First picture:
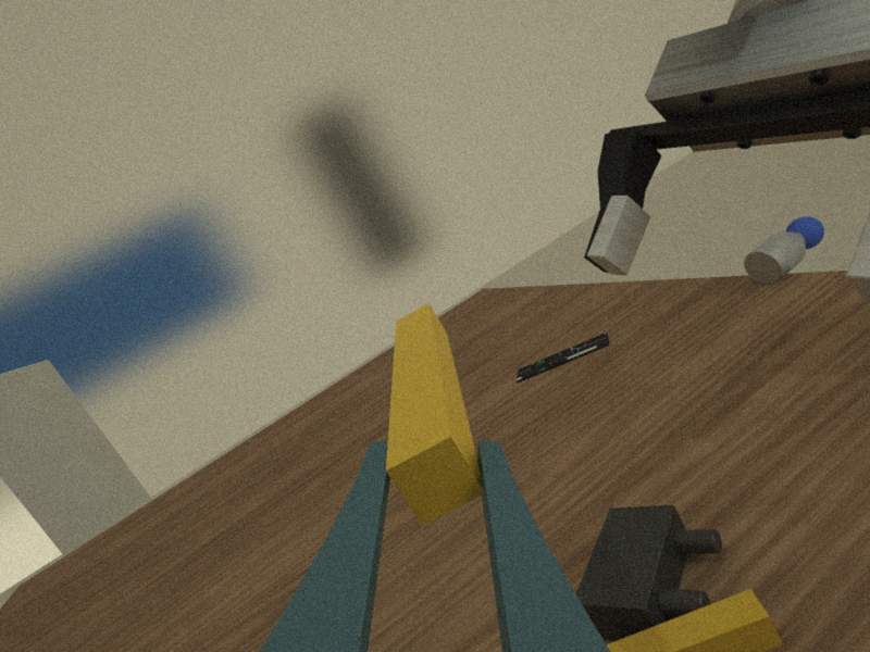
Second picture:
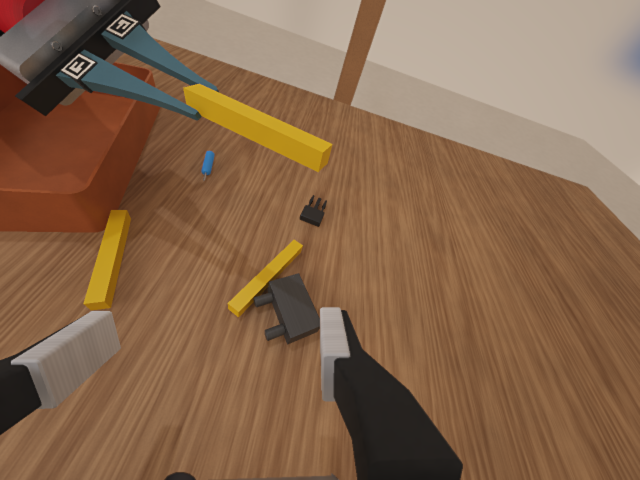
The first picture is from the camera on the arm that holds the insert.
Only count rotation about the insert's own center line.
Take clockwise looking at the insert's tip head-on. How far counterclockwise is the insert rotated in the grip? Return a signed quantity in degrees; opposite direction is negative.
-29
